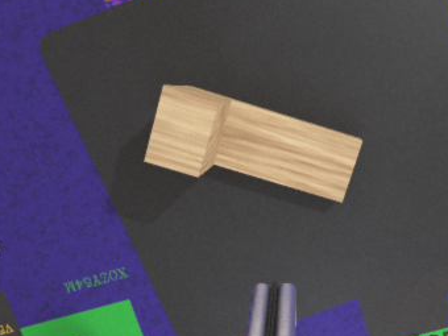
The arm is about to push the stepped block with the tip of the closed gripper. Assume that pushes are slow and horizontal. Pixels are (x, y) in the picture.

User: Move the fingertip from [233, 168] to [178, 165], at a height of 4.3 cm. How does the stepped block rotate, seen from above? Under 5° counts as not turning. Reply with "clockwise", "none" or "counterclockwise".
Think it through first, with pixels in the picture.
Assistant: In the picture, it goes mostly left.
The center of mass is at [236, 138]. Projected to the push's height, it's at [231, 141].
The push's line passes below the center of mass.
Pushing left, below the center of mass, turns it clockwise.
Answer: clockwise
